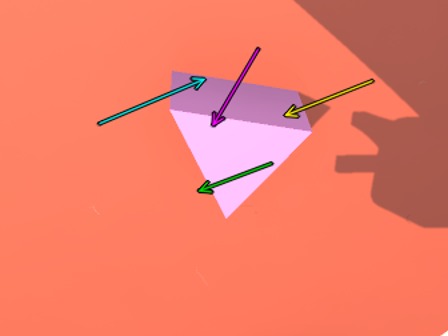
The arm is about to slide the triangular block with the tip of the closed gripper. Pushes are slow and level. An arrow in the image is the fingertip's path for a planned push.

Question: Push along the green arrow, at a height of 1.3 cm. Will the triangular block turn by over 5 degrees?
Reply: Yes.
